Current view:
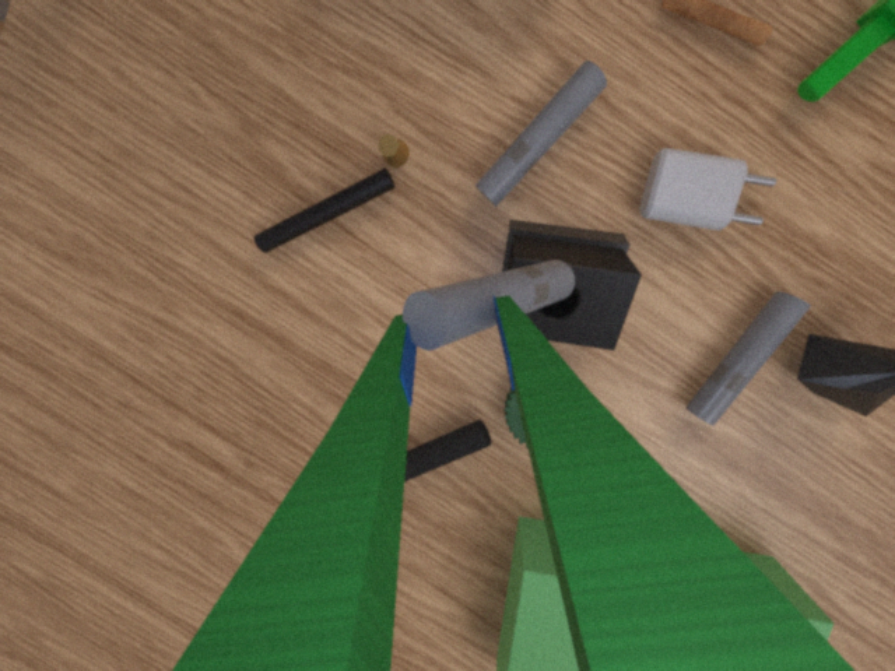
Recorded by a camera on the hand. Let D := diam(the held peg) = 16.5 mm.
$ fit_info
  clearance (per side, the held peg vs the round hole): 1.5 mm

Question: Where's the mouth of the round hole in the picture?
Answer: (558, 301)

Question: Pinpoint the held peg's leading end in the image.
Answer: (555, 280)

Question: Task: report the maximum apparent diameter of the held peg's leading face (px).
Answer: 40 px

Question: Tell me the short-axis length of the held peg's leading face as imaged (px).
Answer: 37 px

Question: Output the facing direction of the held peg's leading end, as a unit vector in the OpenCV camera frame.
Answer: [0.65, -0.24, 0.72]

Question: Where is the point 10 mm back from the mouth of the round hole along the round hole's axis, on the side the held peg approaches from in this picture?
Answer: (560, 310)

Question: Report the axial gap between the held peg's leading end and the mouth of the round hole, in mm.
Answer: 19.6 mm

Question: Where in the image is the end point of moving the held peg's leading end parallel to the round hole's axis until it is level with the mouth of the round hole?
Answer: (552, 264)

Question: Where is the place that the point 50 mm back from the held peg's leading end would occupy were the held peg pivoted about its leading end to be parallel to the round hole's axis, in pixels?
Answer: (569, 343)

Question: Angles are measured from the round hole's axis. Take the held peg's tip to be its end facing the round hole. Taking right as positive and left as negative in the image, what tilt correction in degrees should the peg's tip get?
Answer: -27.5°

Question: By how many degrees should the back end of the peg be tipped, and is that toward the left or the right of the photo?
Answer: 27.5°, toward the right.

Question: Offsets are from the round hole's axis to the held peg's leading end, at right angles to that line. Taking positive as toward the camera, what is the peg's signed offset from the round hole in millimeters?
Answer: +18.9 mm

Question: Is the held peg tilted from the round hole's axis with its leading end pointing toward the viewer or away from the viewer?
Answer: Away

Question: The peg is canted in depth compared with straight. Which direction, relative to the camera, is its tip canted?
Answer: Away from the camera
